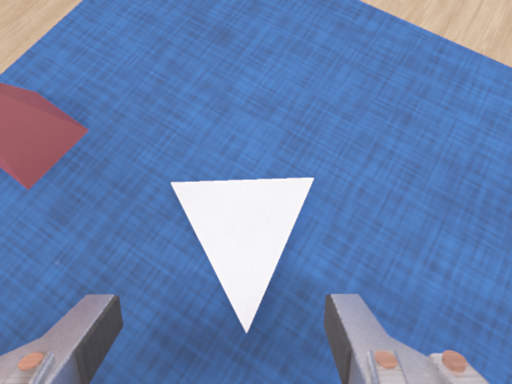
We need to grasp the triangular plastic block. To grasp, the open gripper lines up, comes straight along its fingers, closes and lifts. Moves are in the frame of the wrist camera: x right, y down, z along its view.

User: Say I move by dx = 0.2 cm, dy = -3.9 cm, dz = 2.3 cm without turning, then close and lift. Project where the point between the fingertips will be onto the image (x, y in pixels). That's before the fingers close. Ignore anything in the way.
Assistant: (235, 188)

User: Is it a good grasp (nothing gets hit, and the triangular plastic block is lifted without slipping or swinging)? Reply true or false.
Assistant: false
